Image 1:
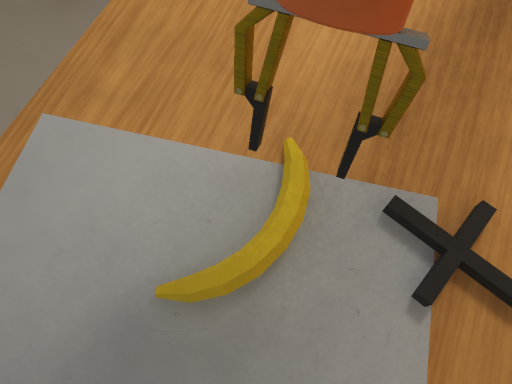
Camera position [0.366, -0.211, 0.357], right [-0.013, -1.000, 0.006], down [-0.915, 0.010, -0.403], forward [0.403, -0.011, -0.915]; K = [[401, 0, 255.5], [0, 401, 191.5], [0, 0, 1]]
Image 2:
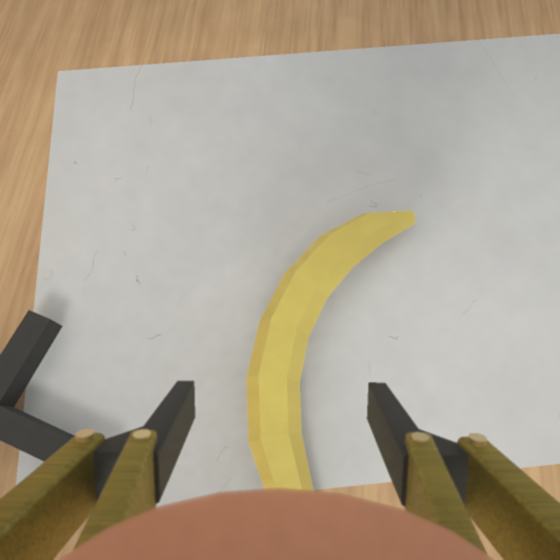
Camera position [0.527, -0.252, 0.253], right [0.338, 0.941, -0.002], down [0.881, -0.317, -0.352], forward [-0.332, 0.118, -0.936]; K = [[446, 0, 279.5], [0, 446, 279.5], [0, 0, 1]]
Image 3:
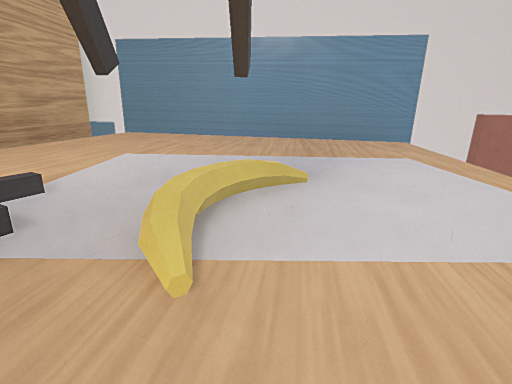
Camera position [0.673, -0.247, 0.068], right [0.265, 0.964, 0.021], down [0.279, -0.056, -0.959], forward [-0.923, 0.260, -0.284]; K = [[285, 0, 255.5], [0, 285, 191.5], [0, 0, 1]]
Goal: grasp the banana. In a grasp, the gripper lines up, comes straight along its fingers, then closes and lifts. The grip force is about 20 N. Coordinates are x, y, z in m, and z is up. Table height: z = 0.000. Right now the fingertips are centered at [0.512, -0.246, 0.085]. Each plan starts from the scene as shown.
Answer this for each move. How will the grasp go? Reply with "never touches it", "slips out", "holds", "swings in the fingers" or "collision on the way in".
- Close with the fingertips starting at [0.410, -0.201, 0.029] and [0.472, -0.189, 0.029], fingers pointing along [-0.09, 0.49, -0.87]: never touches it
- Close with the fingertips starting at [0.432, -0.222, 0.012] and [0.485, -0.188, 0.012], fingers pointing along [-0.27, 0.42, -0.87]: holds
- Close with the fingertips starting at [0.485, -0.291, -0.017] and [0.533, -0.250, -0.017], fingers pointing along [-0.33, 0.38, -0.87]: collision on the way in
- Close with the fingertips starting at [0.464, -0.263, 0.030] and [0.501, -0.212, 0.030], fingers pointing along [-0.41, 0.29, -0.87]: never touches it
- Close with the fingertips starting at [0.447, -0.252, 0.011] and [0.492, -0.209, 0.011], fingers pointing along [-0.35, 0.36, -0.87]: holds
